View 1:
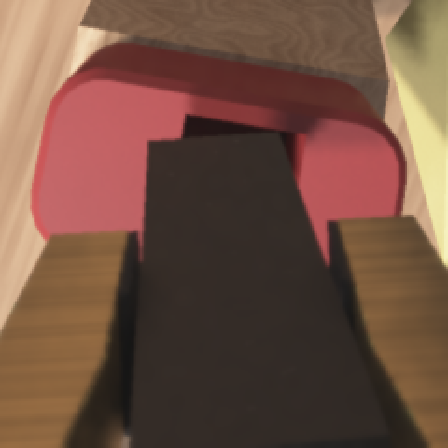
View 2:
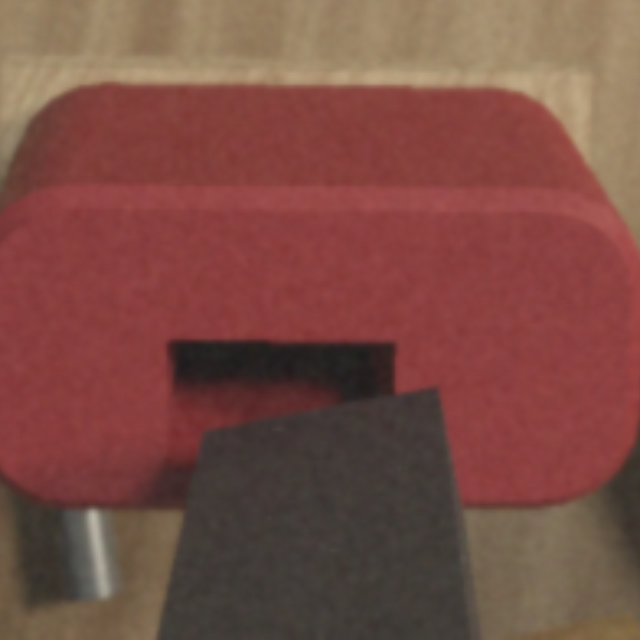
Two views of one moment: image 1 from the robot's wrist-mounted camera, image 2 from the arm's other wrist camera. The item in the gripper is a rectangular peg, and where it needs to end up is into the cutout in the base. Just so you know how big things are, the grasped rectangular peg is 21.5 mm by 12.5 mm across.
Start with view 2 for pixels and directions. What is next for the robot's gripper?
Swing the rectangular peg's rear end 3 degrees right and 5 degrees farther from the camera, pivoting on its tip. Twist it 13 degrees clockwise, as seen from its rear end. Move the rectangular peg 4.4 mm left and 0.9 mm closer to the camera. Then push it straight in.

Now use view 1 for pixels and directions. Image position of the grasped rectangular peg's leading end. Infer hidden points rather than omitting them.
[215, 174]

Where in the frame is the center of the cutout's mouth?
[239, 161]

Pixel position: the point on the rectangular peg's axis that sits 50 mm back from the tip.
[235, 322]

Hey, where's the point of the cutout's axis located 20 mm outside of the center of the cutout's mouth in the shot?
[242, 192]

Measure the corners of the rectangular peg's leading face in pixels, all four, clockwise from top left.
[147, 140], [278, 131], [281, 209], [150, 218]

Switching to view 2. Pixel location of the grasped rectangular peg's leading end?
[334, 475]

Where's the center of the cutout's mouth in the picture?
[280, 405]

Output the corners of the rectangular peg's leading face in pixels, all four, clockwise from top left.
[202, 430], [438, 385], [465, 520], [230, 564]

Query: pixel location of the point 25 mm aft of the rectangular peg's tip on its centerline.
[329, 603]

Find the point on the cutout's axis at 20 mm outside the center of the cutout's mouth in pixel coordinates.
[286, 503]

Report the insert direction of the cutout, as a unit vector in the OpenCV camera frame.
[-0.05, -0.13, 0.99]

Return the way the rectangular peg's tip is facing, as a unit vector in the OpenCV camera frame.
[0.01, -0.06, 1.00]

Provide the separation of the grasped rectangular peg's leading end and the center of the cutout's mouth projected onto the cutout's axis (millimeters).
13.9 mm

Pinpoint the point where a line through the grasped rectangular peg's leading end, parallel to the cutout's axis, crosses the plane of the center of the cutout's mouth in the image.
[326, 409]

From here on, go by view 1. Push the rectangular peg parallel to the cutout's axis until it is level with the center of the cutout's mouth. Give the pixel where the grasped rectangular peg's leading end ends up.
[215, 155]
